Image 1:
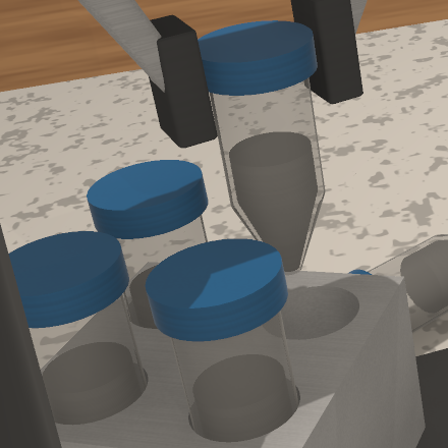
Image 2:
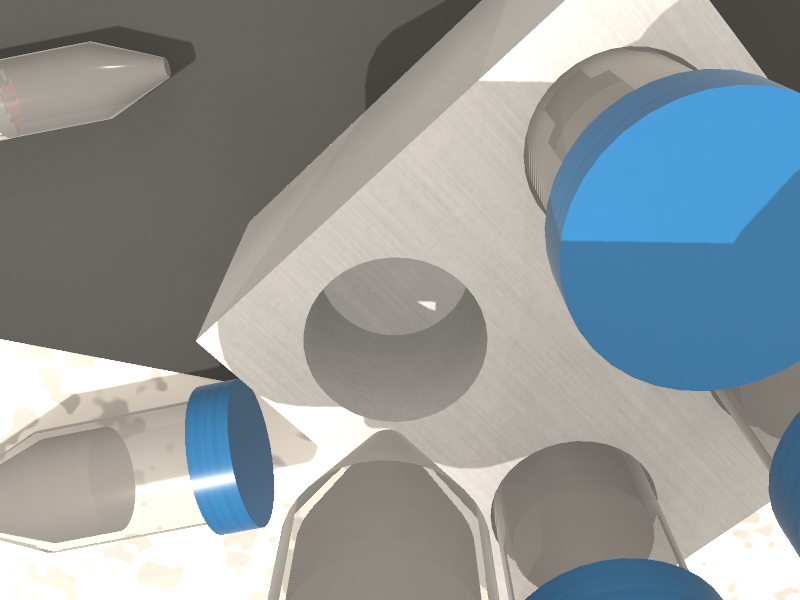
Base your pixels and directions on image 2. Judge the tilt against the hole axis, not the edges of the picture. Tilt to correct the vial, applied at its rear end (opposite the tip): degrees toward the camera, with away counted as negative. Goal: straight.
-2°

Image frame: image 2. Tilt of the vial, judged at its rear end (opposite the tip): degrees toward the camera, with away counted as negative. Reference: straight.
2°

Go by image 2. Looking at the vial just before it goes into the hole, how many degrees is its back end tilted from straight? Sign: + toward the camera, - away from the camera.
+2°

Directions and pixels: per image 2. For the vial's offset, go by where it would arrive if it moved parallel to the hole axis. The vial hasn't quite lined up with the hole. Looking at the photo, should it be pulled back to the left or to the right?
It should be pulled back to the right.

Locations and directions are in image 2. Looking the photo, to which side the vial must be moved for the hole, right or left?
Right

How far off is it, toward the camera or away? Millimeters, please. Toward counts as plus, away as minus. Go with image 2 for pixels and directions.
-14 mm
